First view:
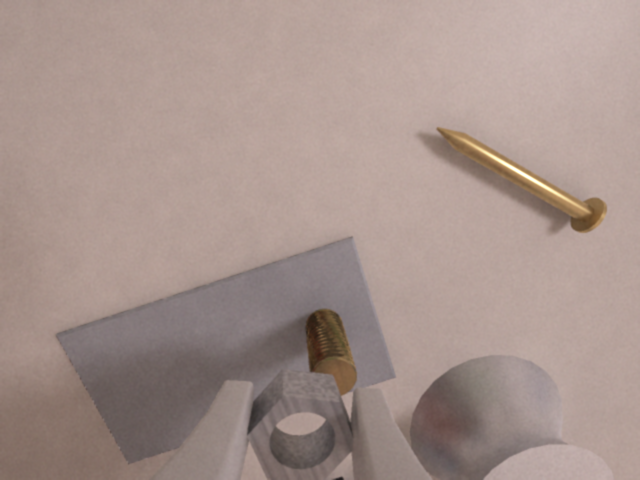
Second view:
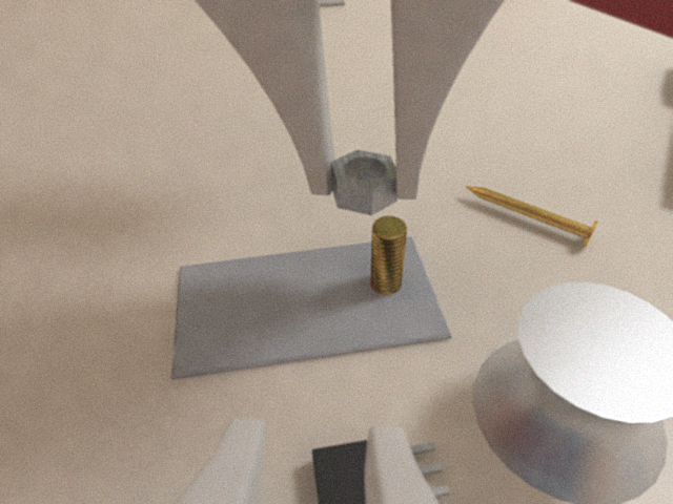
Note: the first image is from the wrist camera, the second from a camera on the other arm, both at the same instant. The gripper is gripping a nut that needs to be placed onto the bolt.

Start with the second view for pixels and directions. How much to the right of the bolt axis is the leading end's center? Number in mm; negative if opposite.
-7.5

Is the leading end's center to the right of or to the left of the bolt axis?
left

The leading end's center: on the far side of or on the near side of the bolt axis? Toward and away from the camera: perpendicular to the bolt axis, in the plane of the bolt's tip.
far side

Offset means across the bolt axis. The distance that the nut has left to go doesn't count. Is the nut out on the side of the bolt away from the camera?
Yes

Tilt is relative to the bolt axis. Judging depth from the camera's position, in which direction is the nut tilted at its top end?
Away from the camera's position

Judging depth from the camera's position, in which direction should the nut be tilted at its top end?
Toward the camera's position
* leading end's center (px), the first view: [299, 409]
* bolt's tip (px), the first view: [334, 378]
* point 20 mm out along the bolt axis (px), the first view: [347, 449]
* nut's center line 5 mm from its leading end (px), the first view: [301, 427]
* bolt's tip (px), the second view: [389, 226]
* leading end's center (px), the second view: [363, 195]
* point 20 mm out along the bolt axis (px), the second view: [393, 166]
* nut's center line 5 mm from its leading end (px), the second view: [364, 179]
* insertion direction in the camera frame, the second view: [0.02, 0.72, 0.70]
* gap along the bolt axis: 9.9 mm
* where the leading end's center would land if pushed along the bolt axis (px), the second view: [363, 223]
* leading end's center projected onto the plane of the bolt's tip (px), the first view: [298, 378]

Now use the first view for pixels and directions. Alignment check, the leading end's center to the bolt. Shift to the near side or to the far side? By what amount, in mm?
far side, 1.2 mm
